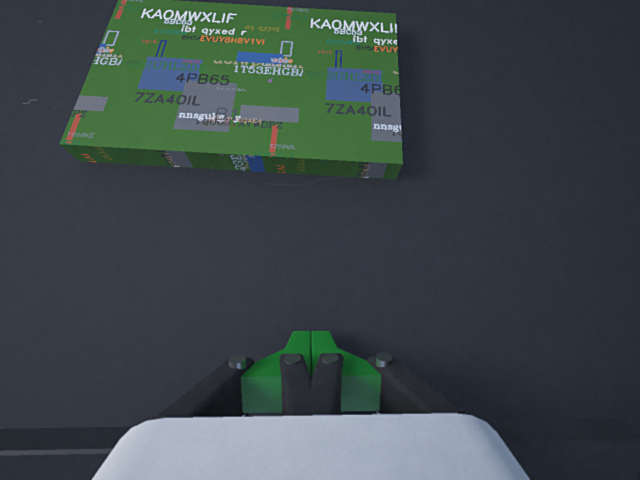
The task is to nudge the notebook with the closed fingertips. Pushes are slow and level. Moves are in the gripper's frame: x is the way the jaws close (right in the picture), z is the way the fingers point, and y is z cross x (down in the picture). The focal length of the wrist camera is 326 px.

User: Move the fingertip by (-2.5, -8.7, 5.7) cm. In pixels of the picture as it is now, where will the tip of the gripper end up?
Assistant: (255, 107)

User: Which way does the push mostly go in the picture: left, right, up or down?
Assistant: up

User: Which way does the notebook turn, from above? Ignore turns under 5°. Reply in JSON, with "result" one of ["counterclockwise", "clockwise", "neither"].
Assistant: {"result": "neither"}
